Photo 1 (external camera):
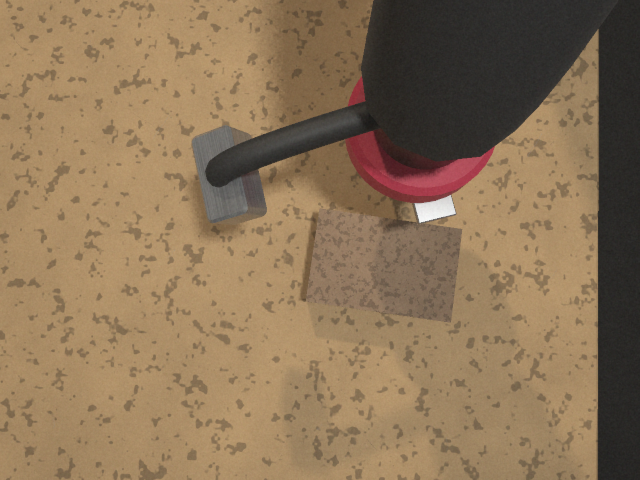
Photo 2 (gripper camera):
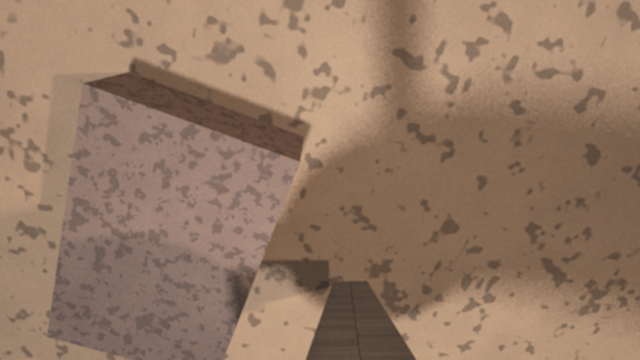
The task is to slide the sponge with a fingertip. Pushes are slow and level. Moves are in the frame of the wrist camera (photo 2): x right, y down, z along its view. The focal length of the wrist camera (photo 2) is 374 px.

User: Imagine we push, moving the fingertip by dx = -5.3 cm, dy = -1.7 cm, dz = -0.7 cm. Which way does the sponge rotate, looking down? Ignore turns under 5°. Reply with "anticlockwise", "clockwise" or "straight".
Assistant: straight

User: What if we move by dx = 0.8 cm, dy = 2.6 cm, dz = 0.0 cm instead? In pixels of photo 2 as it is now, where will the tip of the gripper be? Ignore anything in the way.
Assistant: (370, 357)
